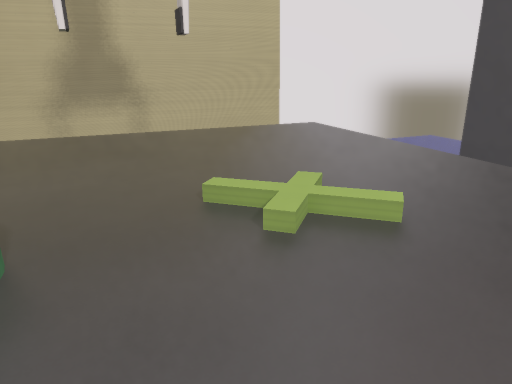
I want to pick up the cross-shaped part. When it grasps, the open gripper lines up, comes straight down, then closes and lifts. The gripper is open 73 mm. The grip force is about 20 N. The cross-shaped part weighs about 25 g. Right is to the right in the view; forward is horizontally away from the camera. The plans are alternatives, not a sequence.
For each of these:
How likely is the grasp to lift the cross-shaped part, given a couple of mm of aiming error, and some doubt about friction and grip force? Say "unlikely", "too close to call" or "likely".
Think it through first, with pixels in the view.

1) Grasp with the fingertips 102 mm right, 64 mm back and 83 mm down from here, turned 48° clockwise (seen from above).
Open fingertips: (224, 163) and (341, 172)
Their height above the table: 17 mm
Way in: clear.
Between the pads: nothing. They close 6 mm short of it.
Answer: unlikely

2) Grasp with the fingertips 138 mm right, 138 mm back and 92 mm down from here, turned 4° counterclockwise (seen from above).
Open fingertips: (306, 252) and (433, 213)
Their height above the table: 8 mm
Way in: clear.
Between the pads: nothing. They close 6 mm to the side of it.
Answer: unlikely
